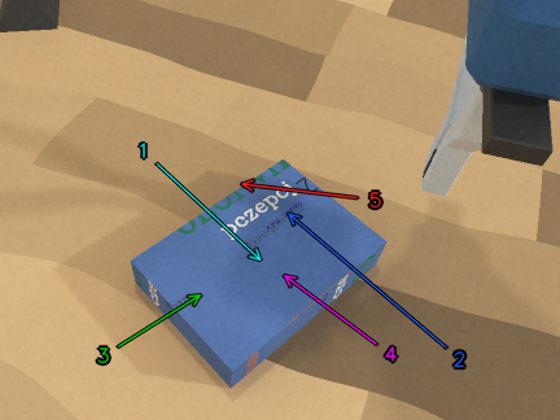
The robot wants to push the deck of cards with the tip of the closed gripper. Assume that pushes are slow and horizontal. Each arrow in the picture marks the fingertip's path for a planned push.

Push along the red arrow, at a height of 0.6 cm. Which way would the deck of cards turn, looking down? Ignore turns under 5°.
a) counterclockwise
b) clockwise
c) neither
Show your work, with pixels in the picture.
The push goes from (357, 197) to (242, 184).
In the picture, it goes mostly left.
The center of mass is at (259, 262).
The push's line passes above the center of mass.
Pushing left, above the center of mass, turns it counterclockwise.
Answer: a
